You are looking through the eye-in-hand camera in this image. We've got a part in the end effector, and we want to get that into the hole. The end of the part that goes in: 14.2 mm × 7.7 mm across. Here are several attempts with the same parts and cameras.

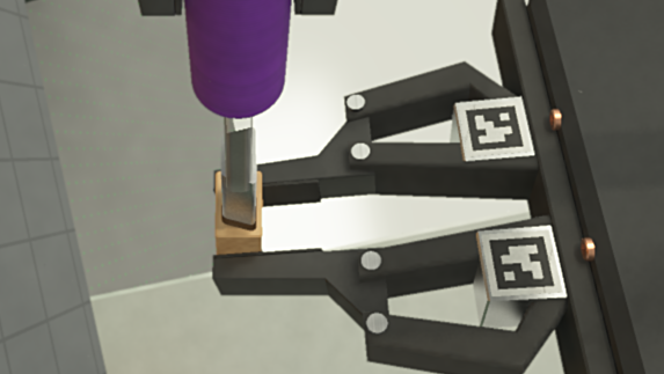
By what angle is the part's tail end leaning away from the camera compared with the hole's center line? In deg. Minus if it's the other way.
0.0
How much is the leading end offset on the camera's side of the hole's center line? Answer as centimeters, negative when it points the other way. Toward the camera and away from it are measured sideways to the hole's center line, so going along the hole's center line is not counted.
0.0
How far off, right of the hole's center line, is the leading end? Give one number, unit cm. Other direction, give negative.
0.0
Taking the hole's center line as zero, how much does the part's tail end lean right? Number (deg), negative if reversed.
0.0
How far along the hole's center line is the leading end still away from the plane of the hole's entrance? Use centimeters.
0.2 cm

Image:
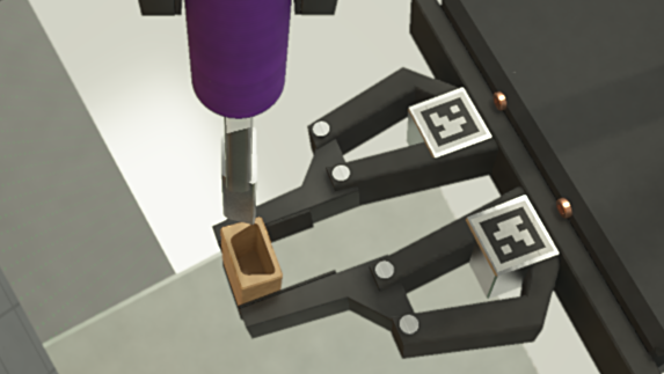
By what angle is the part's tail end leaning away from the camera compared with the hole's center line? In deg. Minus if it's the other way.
0.0
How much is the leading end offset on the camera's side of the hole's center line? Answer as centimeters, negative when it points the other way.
-0.5
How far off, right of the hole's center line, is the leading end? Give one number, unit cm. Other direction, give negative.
-0.3
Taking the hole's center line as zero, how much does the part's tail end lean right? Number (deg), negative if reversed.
0.0
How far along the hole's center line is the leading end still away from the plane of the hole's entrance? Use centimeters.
1.9 cm

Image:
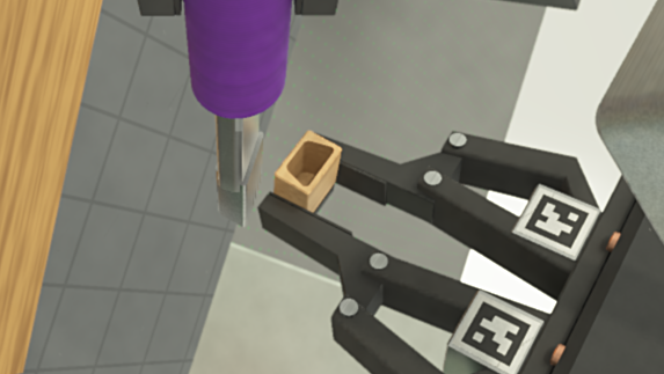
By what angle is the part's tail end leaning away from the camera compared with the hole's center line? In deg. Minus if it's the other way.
-0.2
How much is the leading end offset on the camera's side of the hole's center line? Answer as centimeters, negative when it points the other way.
2.4
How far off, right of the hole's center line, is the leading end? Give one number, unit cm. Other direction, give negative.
-1.7
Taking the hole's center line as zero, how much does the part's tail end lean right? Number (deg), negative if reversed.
0.4
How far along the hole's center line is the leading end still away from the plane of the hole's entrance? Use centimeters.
2.0 cm

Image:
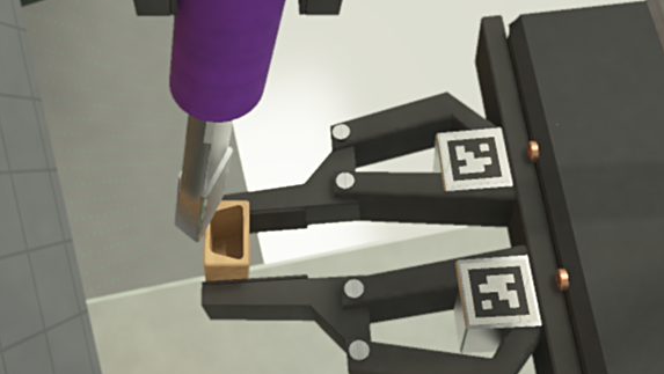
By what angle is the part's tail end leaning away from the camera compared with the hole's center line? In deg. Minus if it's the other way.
2.9
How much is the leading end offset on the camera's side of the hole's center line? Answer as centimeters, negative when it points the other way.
0.0
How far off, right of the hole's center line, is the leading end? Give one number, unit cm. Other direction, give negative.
-0.7
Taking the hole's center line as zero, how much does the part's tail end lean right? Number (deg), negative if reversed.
7.5
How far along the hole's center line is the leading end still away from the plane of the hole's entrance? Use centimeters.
1.2 cm
